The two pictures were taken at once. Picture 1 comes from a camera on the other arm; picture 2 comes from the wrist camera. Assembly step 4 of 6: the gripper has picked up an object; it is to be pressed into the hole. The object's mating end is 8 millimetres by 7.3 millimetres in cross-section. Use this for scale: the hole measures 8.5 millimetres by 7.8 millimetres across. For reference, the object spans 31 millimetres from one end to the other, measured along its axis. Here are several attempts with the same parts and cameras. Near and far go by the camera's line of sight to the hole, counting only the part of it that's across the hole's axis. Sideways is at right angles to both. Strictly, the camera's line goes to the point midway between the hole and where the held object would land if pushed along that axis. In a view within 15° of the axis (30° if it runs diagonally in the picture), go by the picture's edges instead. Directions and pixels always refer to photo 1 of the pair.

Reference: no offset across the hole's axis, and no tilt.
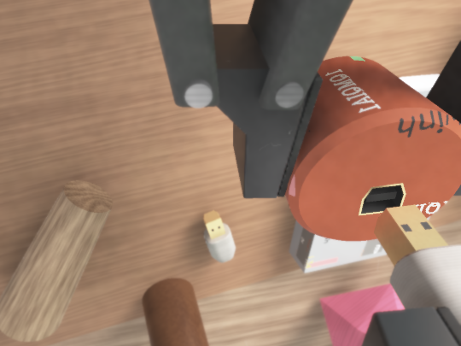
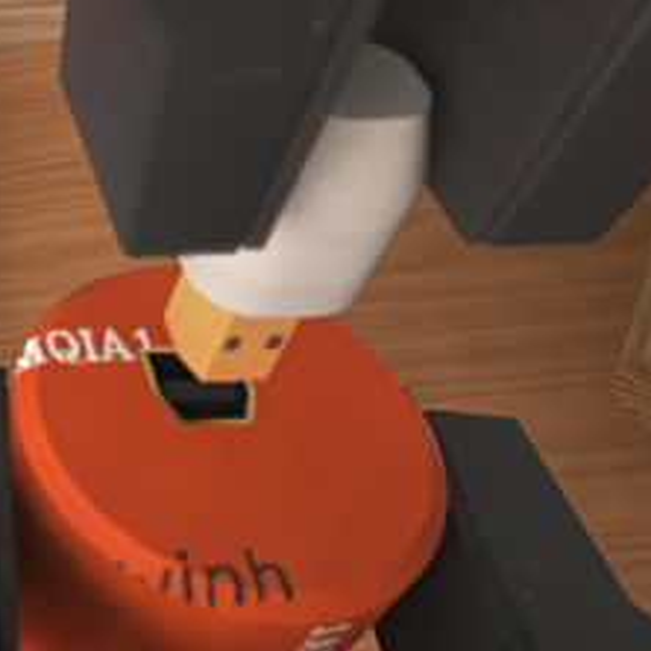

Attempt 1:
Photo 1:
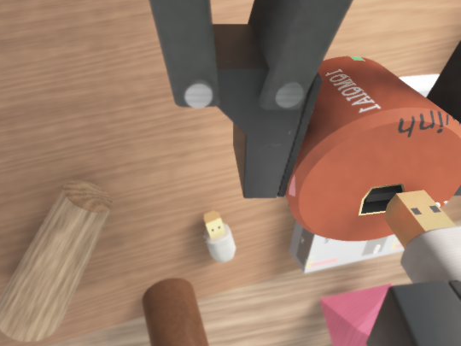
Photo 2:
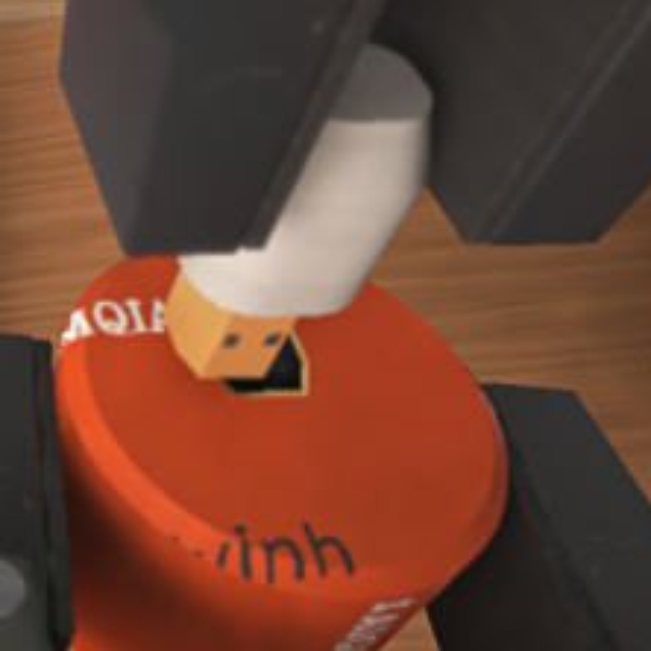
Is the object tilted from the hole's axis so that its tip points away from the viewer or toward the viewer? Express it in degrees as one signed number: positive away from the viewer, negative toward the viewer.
0
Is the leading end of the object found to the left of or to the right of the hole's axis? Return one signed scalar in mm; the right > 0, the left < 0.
+3
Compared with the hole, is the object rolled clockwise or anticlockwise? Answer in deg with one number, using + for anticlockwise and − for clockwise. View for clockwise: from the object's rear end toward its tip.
0
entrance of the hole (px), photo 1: (383, 199)
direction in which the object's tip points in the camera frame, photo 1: [-0.01, -0.61, 0.79]

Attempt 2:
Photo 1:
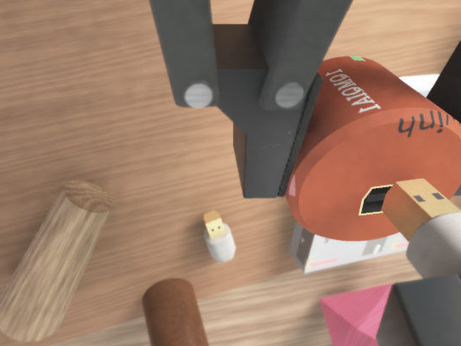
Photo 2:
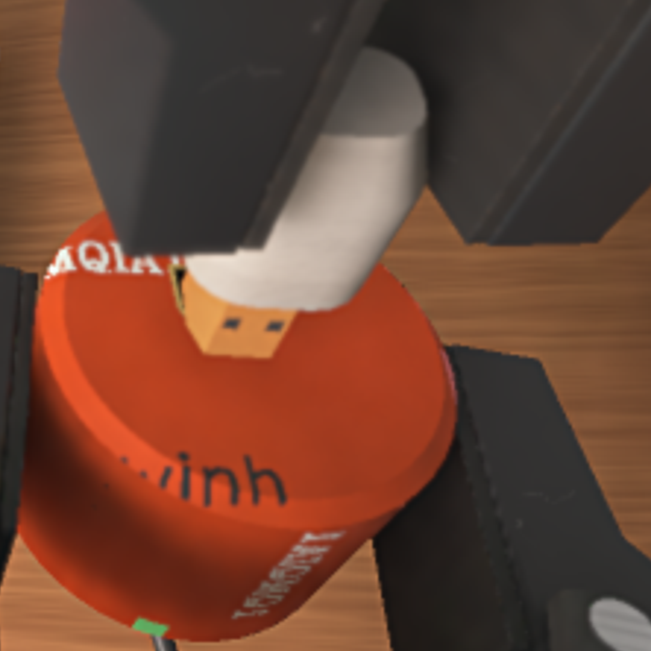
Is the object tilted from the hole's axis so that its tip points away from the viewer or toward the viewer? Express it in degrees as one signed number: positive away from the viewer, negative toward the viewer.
0
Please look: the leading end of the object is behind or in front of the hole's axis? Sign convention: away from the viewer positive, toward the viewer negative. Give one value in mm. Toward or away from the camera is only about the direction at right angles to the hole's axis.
-3
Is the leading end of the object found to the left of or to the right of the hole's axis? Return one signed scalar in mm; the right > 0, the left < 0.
+4
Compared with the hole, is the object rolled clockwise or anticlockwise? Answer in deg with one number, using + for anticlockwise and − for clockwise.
-4
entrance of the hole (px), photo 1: (383, 199)
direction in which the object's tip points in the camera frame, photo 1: [-0.07, -0.56, 0.82]

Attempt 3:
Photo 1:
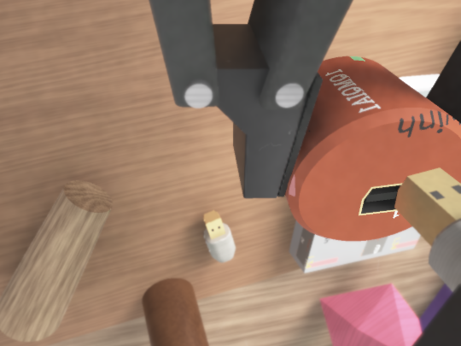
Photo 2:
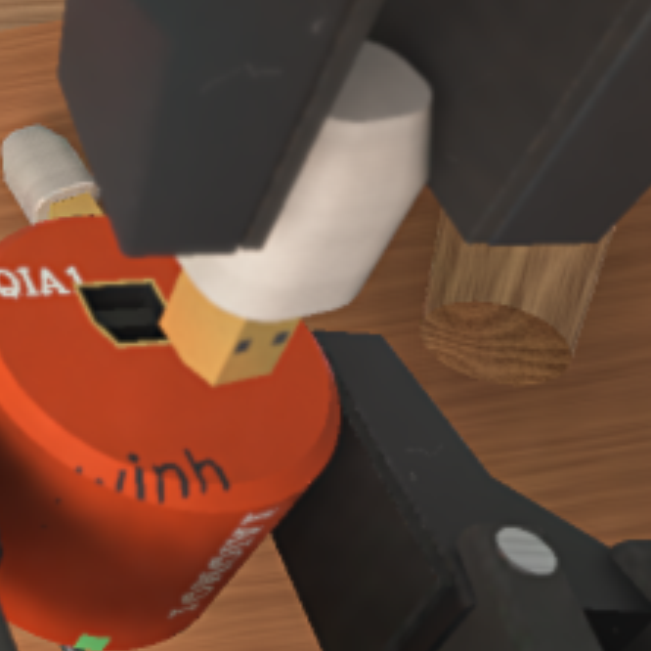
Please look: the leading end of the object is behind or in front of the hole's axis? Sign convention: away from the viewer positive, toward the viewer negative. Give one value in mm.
-10
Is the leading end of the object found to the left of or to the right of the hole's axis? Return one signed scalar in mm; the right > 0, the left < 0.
+6
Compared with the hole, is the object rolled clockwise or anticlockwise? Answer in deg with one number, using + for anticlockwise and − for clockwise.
+4
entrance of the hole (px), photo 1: (383, 199)
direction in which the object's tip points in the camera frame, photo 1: [-0.12, -0.58, 0.80]

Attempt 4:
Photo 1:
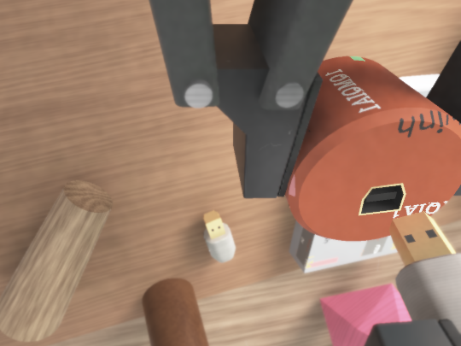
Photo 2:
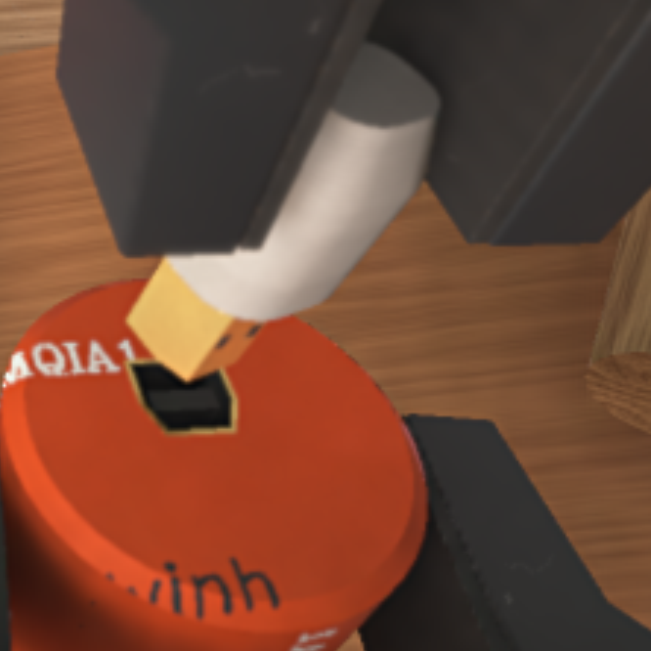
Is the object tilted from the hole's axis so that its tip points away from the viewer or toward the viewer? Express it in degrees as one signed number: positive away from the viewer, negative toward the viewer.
+6
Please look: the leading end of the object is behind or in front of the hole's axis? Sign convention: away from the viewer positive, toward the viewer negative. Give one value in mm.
+2
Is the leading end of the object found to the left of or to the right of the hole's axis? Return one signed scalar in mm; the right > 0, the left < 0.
+1
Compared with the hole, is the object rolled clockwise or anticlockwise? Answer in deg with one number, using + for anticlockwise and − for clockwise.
+21
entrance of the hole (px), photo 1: (383, 199)
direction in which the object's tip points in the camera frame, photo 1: [0.12, -0.60, 0.79]

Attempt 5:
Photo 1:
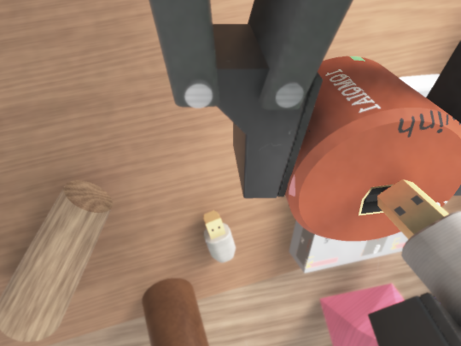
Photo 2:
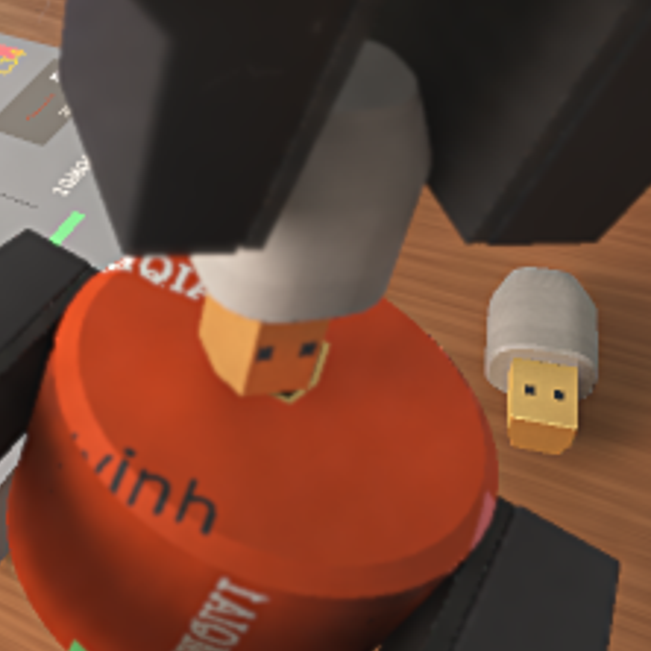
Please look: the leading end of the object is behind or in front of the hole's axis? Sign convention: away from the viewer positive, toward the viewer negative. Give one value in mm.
-3
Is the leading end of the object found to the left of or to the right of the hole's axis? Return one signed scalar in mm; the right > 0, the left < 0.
+2
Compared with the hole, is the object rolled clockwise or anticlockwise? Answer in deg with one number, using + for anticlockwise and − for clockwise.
+35
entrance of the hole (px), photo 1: (383, 199)
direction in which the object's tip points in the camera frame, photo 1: [-0.14, -0.59, 0.80]
